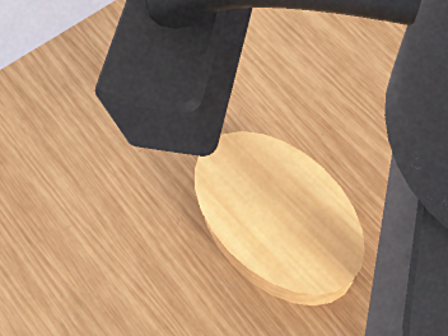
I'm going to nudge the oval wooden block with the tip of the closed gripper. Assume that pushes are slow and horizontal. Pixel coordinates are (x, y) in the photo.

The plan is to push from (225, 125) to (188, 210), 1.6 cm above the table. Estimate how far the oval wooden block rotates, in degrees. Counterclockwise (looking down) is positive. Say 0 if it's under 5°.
37
